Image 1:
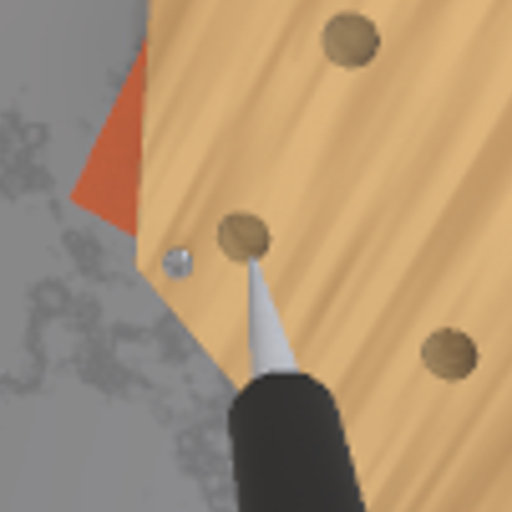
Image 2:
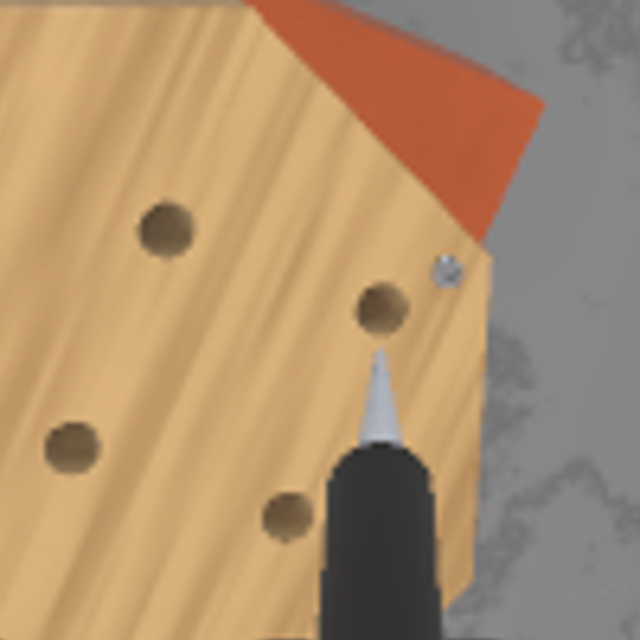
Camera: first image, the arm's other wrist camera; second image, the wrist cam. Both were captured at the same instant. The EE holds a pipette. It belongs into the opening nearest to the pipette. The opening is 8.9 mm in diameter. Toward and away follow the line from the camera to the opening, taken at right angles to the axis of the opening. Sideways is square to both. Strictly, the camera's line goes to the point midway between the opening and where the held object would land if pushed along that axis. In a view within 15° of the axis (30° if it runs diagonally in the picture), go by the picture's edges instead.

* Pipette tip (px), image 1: (252, 261)
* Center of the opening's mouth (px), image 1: (243, 237)
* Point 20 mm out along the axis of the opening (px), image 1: (216, 284)
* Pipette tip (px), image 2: (380, 353)
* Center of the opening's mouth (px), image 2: (382, 309)
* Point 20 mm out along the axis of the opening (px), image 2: (418, 351)
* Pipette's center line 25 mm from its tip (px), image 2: (380, 416)
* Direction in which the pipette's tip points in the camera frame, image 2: [0.00, -0.25, 0.97]
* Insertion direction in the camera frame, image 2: [-0.27, -0.24, 0.93]
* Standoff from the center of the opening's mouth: 14.3 mm
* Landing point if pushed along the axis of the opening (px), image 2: (356, 323)
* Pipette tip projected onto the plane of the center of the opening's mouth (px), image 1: (269, 229)
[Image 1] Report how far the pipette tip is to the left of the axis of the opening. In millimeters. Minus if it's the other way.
-3.1
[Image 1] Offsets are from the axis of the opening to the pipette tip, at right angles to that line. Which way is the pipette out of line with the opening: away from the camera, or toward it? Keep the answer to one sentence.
It is out of line toward the camera.
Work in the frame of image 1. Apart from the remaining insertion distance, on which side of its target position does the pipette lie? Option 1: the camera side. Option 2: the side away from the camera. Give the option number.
1
